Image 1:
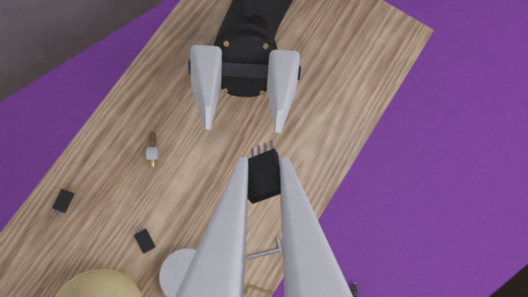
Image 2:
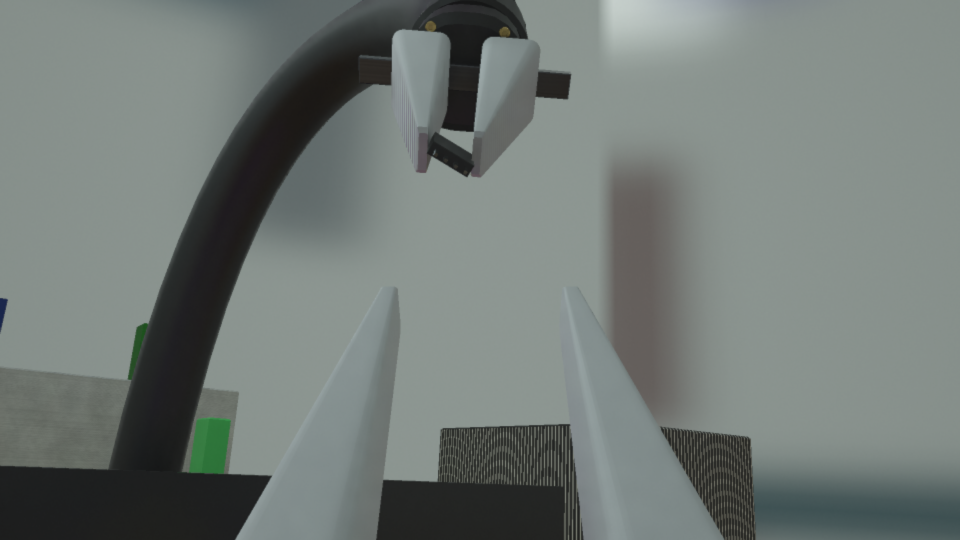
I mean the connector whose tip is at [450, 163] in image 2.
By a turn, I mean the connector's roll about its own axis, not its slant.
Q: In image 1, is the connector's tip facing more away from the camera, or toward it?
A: away
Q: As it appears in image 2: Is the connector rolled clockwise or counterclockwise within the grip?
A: clockwise
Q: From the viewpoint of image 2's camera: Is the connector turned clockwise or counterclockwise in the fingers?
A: clockwise
